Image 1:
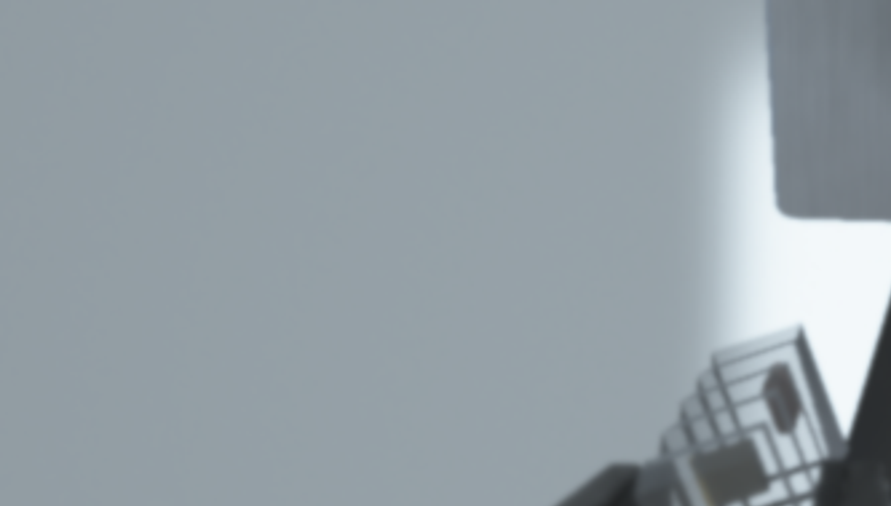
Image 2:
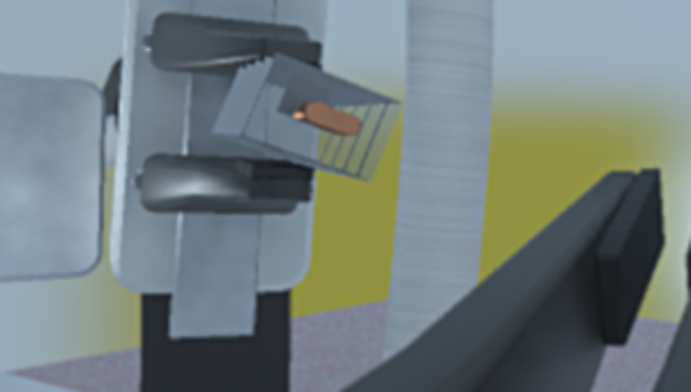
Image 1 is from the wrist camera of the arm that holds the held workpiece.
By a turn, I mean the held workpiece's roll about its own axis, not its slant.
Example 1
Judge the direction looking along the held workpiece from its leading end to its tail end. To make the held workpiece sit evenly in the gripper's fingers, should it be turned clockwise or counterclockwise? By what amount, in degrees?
18 deg counterclockwise
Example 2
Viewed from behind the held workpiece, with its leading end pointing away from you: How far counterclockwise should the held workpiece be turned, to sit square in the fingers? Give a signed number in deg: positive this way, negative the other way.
-18
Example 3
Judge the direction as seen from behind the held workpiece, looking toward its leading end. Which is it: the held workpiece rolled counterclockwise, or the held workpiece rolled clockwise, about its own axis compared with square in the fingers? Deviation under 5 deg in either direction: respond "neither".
counterclockwise
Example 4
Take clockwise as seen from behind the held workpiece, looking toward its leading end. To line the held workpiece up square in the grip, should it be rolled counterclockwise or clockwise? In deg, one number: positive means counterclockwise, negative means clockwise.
-18
